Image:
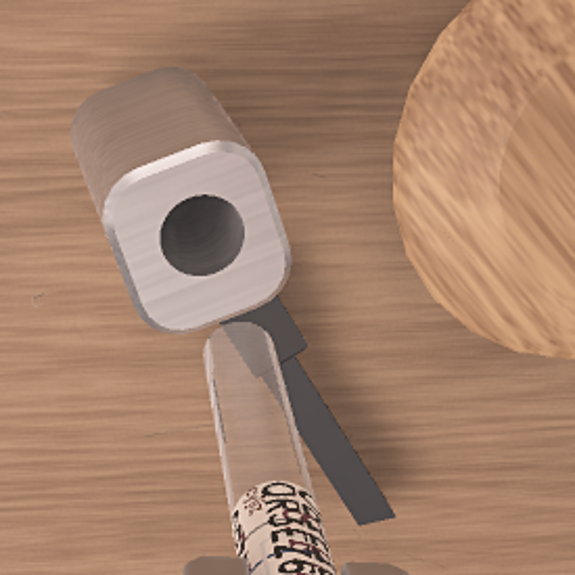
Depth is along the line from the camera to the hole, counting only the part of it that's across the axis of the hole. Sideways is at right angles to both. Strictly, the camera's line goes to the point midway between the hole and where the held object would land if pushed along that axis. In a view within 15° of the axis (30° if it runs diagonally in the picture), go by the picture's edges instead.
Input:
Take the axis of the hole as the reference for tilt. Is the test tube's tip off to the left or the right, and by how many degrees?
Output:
The right, 6°
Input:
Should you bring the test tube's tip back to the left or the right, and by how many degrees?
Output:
The left, 6°
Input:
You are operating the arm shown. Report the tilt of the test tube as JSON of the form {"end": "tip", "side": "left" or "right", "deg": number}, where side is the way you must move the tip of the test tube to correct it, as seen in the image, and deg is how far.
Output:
{"end": "tip", "side": "left", "deg": 6}
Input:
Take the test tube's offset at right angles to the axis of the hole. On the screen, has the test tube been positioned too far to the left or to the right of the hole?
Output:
It has been positioned too far to the left.
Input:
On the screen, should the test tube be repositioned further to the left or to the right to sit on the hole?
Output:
It should be repositioned further to the right.
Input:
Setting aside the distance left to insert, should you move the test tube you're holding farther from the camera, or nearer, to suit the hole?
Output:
Farther
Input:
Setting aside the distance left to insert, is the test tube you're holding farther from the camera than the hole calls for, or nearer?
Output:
Nearer
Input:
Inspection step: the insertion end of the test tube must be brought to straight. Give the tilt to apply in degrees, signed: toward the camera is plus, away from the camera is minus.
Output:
3°
